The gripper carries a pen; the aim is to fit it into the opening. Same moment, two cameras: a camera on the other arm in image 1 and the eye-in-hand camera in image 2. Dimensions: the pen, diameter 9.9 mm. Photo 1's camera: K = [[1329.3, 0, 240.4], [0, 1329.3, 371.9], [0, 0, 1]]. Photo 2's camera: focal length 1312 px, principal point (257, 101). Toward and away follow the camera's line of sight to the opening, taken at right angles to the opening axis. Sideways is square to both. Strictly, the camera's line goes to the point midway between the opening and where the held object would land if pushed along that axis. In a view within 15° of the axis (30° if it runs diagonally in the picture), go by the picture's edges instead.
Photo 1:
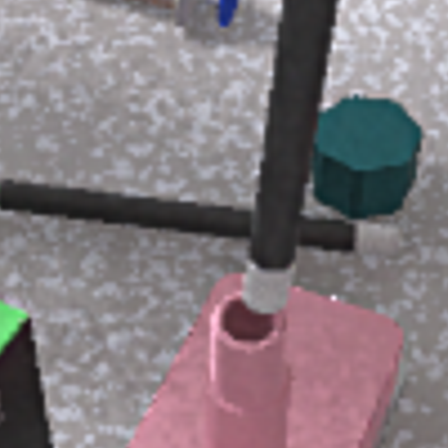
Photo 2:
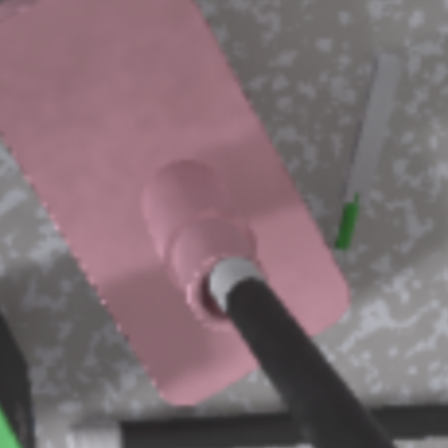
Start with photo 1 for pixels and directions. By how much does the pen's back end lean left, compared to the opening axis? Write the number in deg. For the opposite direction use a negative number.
-4
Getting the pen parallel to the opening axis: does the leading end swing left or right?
Right
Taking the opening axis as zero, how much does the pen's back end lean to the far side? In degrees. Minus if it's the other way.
+2
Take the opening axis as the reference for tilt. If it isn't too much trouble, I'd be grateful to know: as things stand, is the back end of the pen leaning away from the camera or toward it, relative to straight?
Away
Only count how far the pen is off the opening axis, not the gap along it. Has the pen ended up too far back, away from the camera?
Yes
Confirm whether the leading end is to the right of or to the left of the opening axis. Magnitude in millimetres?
Right, 3 mm
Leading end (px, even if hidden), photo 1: (264, 299)
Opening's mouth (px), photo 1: (249, 319)
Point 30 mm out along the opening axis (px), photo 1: (252, 224)
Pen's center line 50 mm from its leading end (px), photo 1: (291, 124)
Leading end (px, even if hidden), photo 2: (233, 279)
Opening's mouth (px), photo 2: (229, 292)
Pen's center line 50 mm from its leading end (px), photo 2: (299, 372)
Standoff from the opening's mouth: 3 mm
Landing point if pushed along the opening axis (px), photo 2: (230, 272)
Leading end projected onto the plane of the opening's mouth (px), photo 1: (264, 309)
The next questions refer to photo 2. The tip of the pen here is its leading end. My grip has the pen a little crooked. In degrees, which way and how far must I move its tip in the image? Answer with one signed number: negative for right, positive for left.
-3°
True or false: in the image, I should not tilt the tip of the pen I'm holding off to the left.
True
